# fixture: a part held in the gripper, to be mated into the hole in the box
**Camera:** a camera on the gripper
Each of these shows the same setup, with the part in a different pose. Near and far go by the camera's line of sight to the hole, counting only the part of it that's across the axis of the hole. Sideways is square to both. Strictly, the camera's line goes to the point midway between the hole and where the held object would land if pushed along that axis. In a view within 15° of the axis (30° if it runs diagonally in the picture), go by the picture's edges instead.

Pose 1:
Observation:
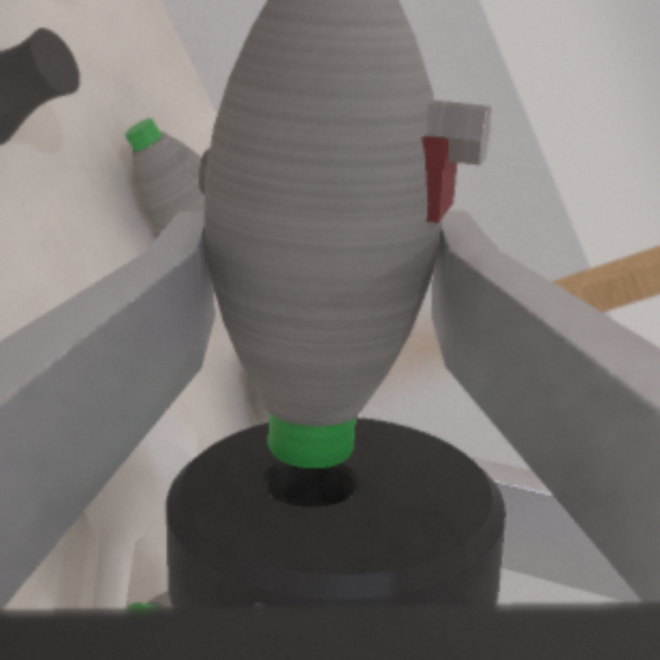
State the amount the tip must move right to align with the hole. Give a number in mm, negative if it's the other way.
0.1
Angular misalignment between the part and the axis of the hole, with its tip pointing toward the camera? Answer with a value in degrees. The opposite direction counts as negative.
0
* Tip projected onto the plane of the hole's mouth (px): [310, 480]

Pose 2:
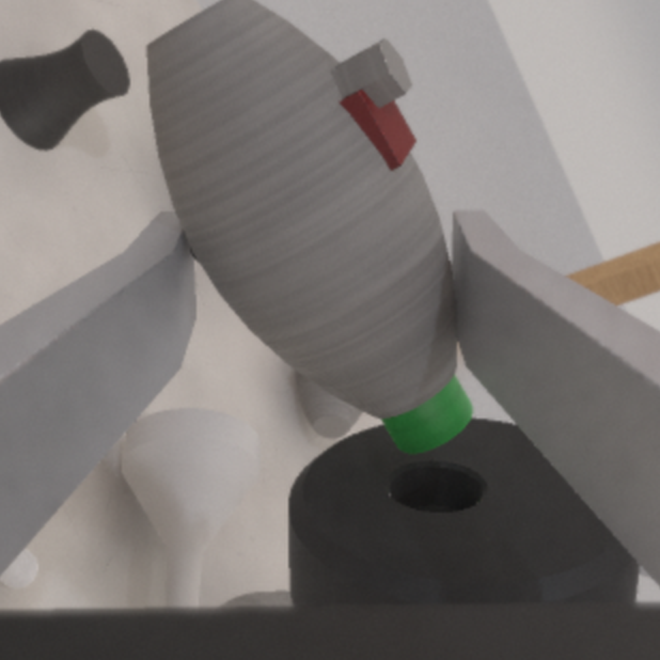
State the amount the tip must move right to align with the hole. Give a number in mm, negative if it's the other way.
0.3
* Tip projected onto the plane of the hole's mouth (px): [435, 468]

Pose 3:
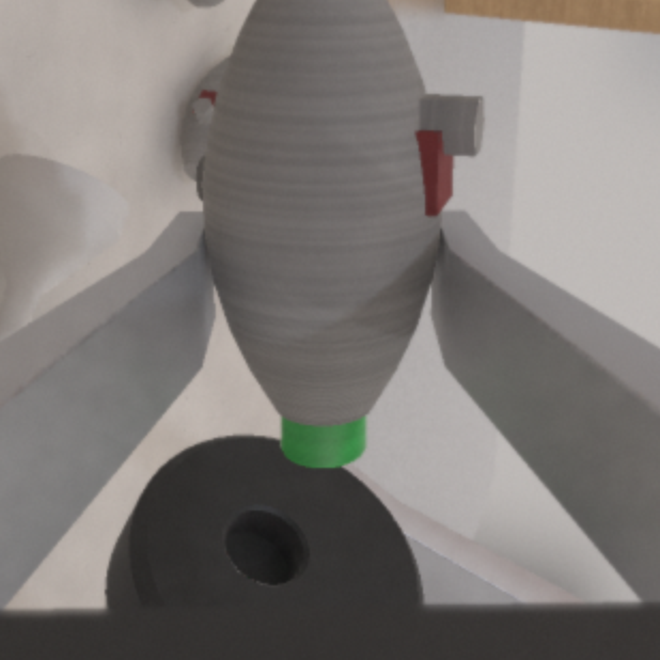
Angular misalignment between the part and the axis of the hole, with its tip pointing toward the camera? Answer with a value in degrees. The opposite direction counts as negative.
12
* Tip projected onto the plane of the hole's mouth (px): [269, 529]

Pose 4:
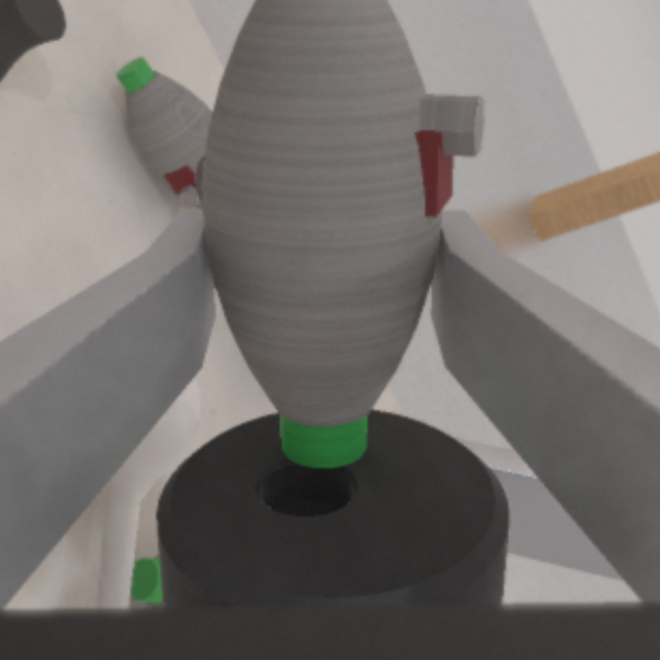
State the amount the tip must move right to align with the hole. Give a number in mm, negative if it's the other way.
-2.8
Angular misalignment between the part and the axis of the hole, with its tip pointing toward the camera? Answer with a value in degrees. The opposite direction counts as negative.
5
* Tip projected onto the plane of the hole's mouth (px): [324, 461]
